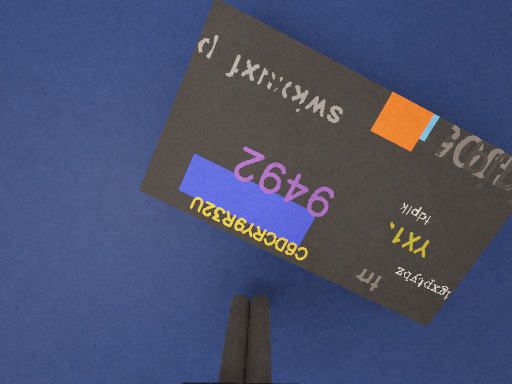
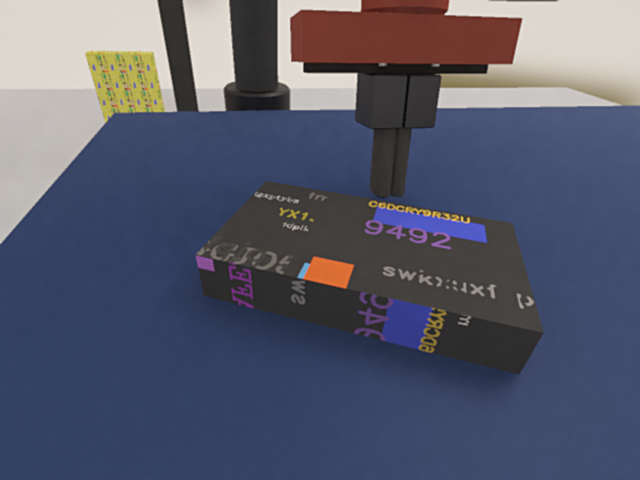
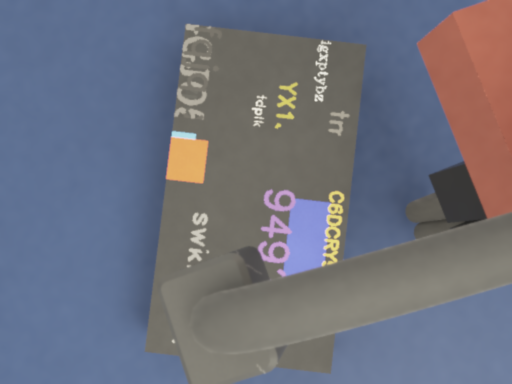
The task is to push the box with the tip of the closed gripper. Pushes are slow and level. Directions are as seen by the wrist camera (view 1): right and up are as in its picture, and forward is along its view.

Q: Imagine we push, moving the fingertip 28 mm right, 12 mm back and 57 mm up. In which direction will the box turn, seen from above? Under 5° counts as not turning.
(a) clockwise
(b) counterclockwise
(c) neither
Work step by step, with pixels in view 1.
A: The push goes from [250, 309] to [303, 213].
In view 1, it goes mostly up.
The center of mass is at [325, 177].
The push's line passes through the center of mass.
Pushing up, through the center of mass, slides it with almost no turn.
Answer: c

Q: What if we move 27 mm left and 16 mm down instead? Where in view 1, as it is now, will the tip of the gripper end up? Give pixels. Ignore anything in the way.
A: [204, 336]
